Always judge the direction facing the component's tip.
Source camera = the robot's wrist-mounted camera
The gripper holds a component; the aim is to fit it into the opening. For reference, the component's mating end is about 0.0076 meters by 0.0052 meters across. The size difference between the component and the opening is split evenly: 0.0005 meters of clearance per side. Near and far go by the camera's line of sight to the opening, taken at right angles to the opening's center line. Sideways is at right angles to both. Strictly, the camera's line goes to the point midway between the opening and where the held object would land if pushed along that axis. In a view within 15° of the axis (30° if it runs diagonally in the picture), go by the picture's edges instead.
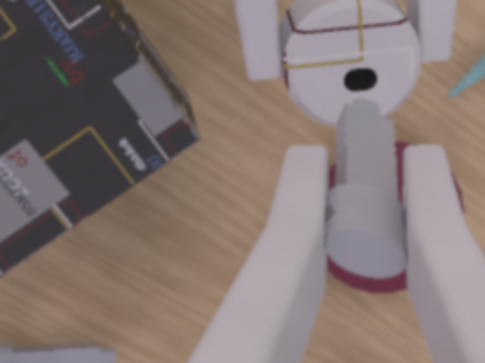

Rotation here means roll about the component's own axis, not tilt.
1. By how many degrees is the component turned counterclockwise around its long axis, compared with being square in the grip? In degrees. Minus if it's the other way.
23
